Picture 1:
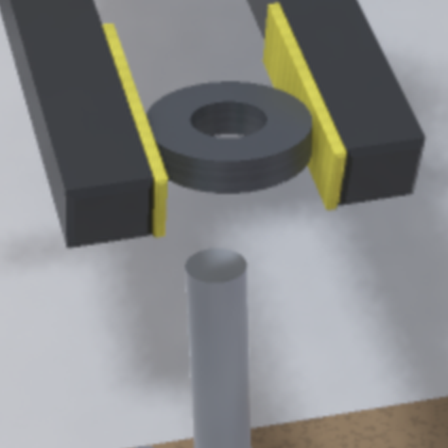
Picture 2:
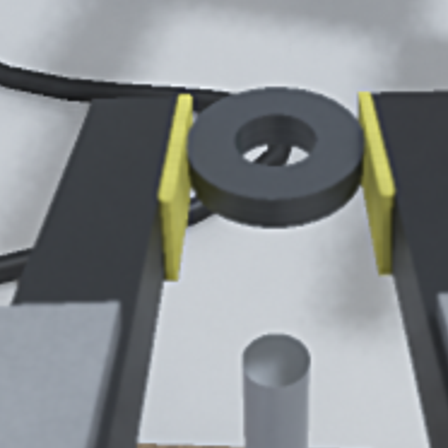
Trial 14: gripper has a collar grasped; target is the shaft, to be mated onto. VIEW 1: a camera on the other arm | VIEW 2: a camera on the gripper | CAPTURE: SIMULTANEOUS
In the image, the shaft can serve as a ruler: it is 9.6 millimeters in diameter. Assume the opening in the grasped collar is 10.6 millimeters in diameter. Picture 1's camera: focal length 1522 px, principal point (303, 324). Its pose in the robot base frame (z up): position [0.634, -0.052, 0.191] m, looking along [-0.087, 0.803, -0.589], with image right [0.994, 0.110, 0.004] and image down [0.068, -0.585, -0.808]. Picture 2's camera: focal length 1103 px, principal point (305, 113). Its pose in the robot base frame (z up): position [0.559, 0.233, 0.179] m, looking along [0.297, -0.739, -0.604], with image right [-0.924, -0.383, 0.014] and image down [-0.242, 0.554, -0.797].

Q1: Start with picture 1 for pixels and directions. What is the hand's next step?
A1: Move the collar 2.4 mm left and 10.1 mm away from the camera. Then guide it straight on.
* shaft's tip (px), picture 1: (216, 265)
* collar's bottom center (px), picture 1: (229, 152)
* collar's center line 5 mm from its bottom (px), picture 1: (228, 120)
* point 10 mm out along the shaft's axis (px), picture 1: (214, 210)
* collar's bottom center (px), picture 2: (276, 170)
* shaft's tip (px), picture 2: (276, 359)
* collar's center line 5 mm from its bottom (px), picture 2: (275, 140)
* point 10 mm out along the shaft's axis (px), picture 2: (275, 309)
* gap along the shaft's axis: 25.6 mm
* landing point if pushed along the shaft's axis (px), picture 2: (276, 303)
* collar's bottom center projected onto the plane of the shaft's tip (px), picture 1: (233, 302)
